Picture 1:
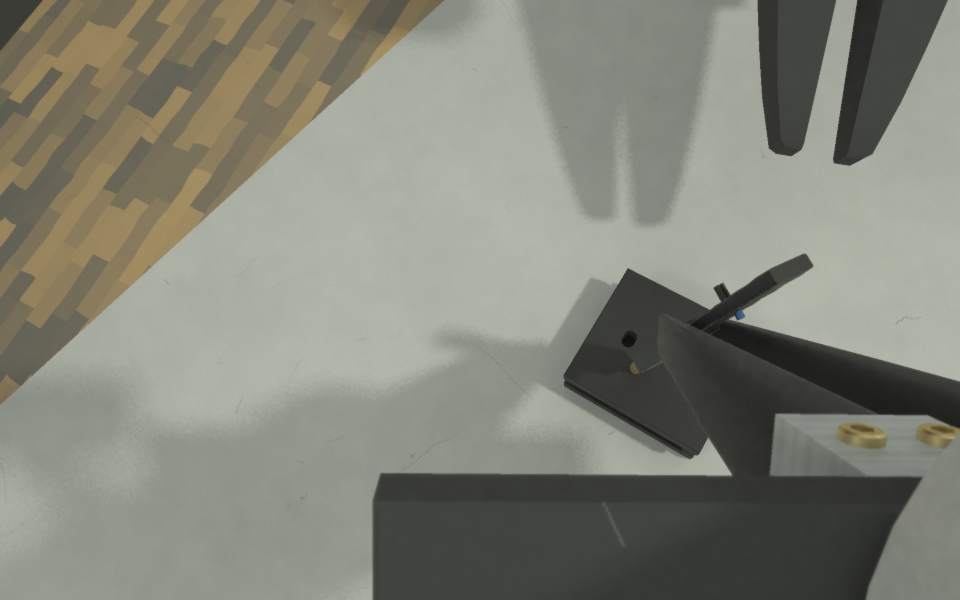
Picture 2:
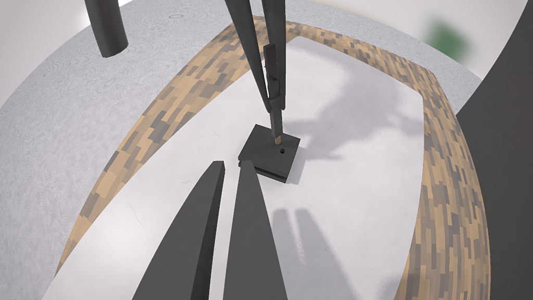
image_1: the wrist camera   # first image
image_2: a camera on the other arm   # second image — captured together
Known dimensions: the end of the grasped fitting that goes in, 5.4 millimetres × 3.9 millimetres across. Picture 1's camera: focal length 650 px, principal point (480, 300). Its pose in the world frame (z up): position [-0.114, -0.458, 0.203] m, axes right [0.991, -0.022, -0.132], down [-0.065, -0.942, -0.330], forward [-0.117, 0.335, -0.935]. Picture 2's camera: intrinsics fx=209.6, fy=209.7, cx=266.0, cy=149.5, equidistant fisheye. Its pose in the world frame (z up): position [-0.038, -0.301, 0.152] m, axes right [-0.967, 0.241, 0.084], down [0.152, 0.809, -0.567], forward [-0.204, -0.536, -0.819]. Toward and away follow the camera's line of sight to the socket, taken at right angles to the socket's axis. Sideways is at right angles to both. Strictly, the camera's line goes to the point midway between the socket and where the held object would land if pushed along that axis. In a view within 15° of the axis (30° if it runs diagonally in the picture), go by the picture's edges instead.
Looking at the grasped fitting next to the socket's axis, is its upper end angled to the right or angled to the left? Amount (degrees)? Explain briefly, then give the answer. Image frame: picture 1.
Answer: Leading end at (637, 367)
50 mm back along its center line: (693, 331)
If it were straight, that would be at (657, 319)
The difference has a component of 38.1 px to the right
At about 4.25 px/mm, that's 38.1 / 4.25 = 9.0 mm
Its upper end leans asin(9.0 / 50) = 10° that way, so its leading end points to the left
Final answer: right, 10°

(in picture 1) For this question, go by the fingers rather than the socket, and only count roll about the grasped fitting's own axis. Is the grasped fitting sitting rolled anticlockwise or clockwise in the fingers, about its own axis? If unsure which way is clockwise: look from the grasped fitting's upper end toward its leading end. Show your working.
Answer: Across its leading end, its midline runs from (635, 361) to (640, 372)
Square in the fingers, that would run from (637, 361) to (638, 373)
So it's rolled about 25° anticlockwise
Final answer: anticlockwise

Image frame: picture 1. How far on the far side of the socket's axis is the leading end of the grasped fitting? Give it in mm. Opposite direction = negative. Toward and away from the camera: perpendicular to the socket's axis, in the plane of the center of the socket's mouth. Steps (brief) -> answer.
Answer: Picture 1: leading end at (637, 367), socket at (629, 338)
Picture 2: leading end at (278, 142), socket at (282, 151)
Let g be the gap along the axis, d the offset away from picture 1's camera, and s the offset to the right in picture 1
s ≈ 5.5 mm
In picture 1 it looks -7.8 mm out along the axis: 0.29 g + 0.96 d - 0.04 s = -7.8
In picture 2 it looks 6.6 mm out along the axis: 0.58 g - 0.81 d - 0.07 s = 6.6
Solving: g = 0.7 mm, d = -8.1 mm
Final answer: -8.1

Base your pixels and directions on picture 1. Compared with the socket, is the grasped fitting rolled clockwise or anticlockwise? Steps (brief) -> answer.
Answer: Across its leading end, its midline runs from (635, 361) to (640, 372)
Matched to the socket, that would run from (632, 364) to (643, 370)
So it's rolled about 33° clockwise
Final answer: clockwise

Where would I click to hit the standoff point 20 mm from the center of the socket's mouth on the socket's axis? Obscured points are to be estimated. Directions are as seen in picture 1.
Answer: (634, 320)

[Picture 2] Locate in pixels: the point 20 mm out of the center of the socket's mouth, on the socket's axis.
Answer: (286, 137)

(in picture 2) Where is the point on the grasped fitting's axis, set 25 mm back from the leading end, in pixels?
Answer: (276, 124)

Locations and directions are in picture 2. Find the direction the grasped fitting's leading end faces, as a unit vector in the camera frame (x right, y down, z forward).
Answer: [0.09, 0.58, 0.81]

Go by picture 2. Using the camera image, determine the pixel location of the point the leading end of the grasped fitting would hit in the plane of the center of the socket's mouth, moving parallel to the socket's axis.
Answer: (278, 142)

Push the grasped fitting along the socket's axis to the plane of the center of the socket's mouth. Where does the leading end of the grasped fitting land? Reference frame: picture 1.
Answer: (637, 367)
